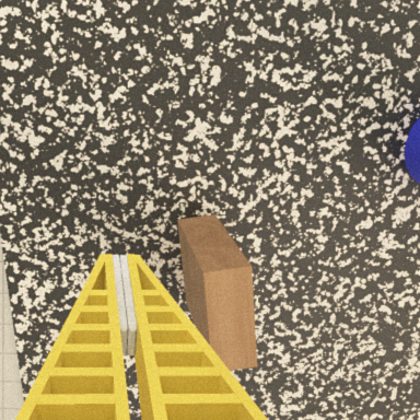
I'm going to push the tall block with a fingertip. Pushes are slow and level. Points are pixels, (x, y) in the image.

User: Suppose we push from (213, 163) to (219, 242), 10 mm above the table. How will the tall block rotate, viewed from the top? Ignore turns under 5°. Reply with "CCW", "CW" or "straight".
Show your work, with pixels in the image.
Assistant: In the image, it goes mostly down.
The center of mass is at (213, 286). Projected to the push's height, it's at (204, 267).
The push's line passes right of the center of mass.
Pushing down, right of the center of mass, turns it clockwise.
Answer: CW
